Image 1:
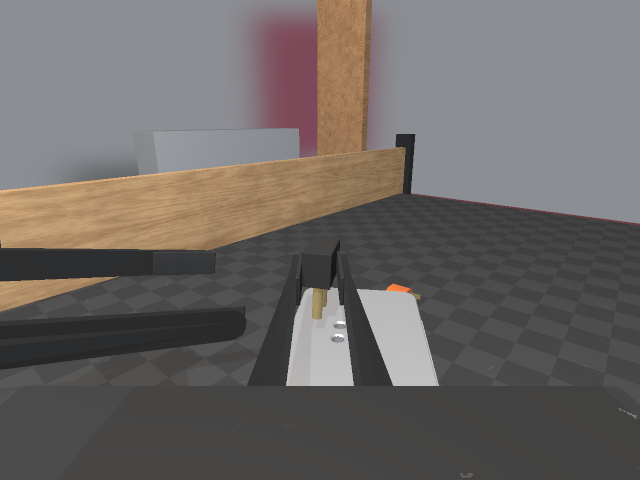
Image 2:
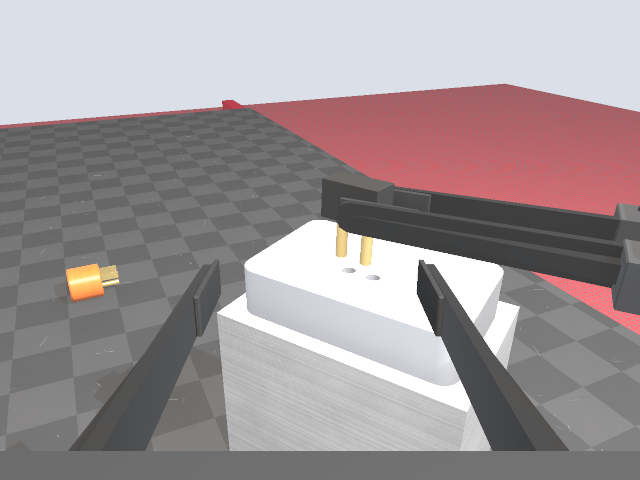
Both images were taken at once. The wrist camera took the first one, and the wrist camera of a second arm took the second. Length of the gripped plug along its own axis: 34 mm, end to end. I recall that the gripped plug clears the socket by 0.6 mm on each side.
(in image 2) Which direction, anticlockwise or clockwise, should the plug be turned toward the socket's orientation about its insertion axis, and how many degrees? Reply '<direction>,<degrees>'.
anticlockwise,4.0
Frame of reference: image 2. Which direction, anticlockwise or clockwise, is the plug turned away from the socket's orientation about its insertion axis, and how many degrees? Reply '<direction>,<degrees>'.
clockwise,4.0
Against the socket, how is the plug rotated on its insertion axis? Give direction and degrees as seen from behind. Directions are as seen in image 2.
Clockwise 4.0°
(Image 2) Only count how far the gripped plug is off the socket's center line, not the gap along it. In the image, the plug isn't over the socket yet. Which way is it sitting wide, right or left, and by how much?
Left, 3.6 mm
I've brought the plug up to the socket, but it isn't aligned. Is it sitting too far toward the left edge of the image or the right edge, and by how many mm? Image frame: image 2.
The left edge, 3.6 mm
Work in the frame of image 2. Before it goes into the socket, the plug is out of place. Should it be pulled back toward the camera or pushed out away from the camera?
Pushed out
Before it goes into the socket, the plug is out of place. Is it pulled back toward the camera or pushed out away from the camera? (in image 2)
Pulled back
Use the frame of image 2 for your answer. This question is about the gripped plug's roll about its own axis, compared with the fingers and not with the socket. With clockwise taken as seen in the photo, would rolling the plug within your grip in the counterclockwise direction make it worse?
No
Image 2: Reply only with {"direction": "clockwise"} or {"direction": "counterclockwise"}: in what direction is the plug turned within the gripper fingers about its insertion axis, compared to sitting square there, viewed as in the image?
{"direction": "clockwise"}
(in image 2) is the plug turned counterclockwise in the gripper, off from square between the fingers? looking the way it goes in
no
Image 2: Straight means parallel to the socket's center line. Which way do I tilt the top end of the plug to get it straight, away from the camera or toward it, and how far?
Toward the camera, 1.8 degrees
